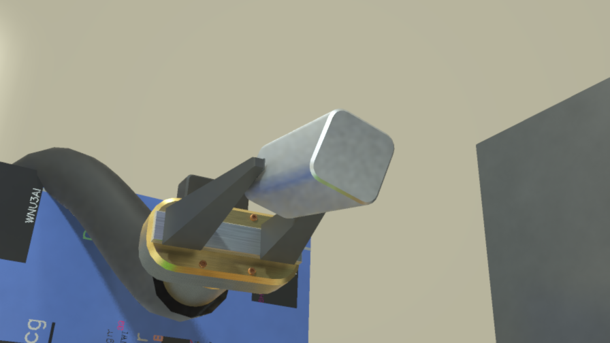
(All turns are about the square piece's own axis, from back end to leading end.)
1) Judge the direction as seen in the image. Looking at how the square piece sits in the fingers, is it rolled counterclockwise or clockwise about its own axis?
Clockwise
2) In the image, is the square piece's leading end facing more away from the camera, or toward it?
Toward
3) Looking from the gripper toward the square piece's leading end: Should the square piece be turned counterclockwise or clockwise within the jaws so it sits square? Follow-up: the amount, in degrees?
Clockwise, 15.7°
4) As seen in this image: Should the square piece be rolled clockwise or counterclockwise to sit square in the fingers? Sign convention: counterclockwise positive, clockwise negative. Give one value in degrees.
15.7
